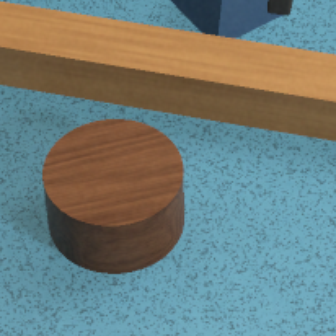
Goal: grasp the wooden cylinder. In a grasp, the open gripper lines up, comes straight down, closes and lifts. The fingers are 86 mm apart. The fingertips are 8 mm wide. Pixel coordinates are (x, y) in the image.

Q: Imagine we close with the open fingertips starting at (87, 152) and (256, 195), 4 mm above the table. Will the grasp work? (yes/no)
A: no
